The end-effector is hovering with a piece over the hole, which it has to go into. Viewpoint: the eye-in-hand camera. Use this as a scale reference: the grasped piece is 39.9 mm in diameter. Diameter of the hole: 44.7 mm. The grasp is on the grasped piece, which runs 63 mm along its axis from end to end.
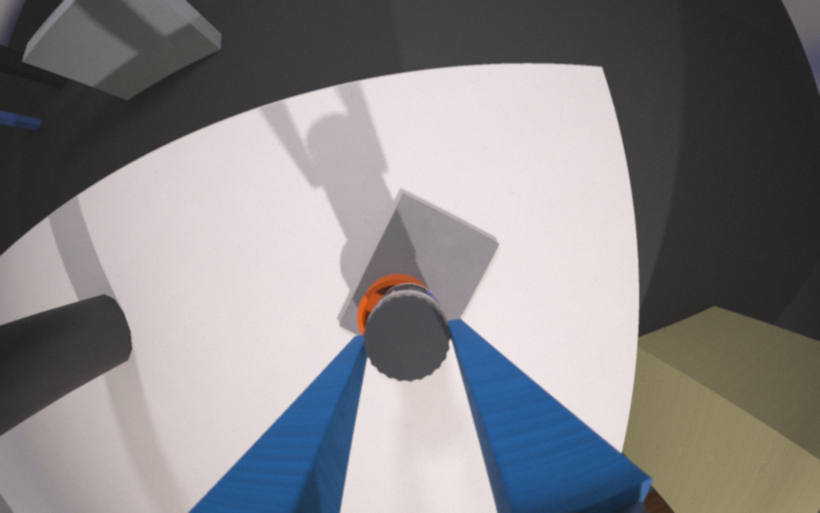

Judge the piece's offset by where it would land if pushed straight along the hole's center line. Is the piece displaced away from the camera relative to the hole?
No
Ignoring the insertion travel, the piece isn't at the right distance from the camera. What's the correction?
Move it farther from the camera.
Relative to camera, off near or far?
Near
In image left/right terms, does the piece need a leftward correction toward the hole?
Yes
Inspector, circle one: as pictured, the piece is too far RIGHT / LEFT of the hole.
Right
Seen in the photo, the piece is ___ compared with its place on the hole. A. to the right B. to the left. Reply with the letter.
A
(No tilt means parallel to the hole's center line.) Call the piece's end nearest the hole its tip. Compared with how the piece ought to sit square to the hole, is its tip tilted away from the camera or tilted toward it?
Away from the camera
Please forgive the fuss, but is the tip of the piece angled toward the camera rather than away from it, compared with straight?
No
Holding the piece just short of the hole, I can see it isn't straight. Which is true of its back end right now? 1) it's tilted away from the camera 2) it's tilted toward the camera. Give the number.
2
